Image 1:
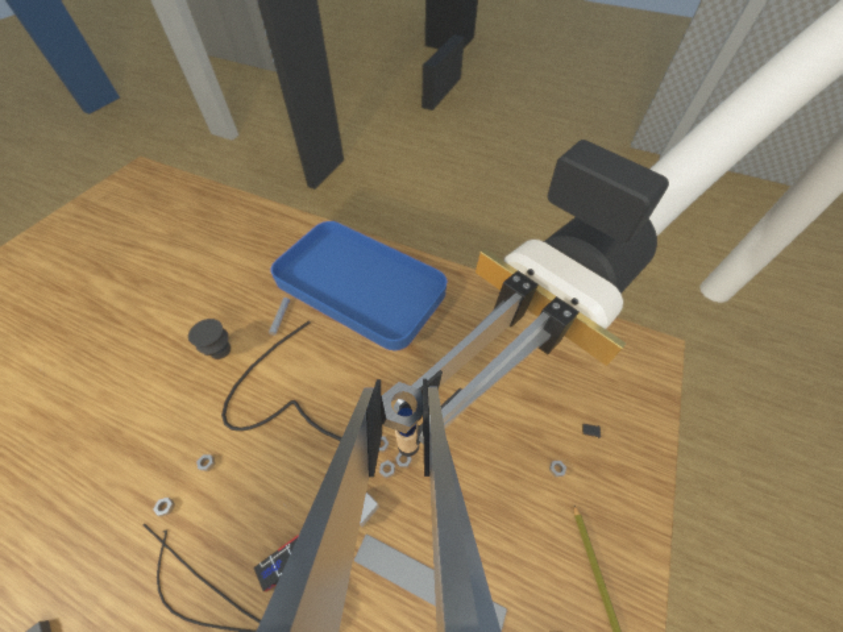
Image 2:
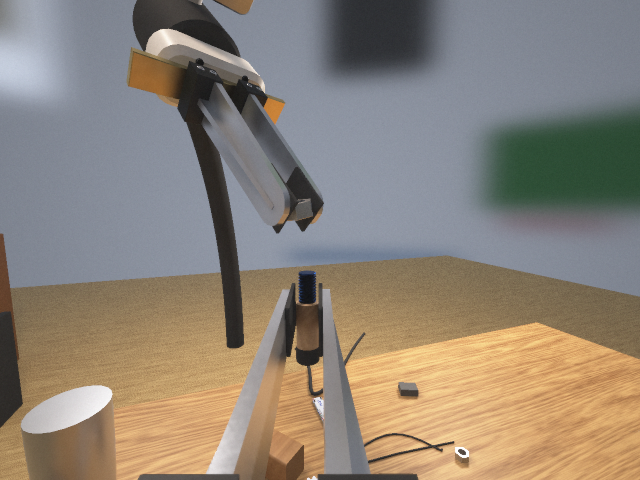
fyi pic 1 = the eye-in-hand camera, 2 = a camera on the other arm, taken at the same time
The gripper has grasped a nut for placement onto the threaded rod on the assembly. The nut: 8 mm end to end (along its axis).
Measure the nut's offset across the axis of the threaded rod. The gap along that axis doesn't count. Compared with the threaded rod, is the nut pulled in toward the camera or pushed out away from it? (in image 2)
Pushed out
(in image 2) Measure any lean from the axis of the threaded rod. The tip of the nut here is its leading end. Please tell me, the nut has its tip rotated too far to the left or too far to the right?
Too far to the right.
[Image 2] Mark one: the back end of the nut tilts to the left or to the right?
left
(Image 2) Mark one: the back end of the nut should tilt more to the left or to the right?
right
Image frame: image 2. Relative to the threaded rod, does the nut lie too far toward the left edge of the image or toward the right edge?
It lies too far toward the left edge.
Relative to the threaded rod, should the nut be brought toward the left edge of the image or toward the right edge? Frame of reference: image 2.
It should be brought toward the right edge.
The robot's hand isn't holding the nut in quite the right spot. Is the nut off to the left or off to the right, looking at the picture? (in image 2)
It's off to the left.
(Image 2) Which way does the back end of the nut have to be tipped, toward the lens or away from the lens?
Away from the lens
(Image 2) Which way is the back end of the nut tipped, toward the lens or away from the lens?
Toward the lens
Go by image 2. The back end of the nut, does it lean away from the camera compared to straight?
No
